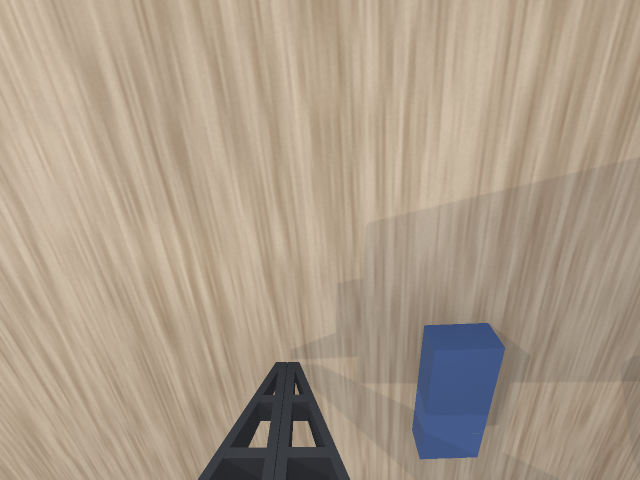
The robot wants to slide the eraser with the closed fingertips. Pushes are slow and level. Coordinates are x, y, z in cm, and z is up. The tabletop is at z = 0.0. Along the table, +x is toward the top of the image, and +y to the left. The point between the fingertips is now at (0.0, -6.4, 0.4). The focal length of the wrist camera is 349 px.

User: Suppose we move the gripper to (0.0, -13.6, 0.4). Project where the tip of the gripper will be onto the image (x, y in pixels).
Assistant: (506, 366)

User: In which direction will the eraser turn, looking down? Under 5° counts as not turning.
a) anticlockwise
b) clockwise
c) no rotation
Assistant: b

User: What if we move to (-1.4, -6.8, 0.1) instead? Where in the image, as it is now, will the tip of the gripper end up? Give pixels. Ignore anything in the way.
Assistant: (299, 388)

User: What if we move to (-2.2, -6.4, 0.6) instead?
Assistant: (290, 418)
